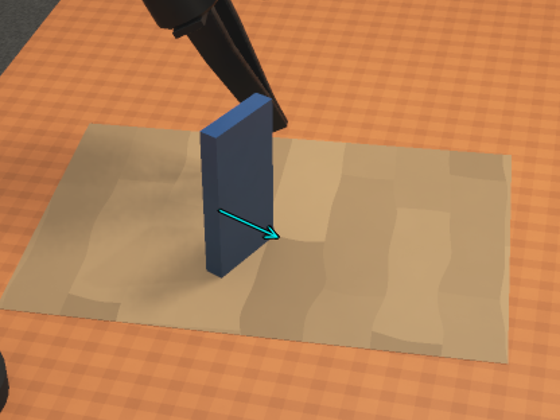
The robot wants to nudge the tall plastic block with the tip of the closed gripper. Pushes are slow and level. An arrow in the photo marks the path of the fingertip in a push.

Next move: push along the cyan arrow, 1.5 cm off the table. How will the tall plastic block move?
It slides, and turns clockwise by about 30° (seen from above).
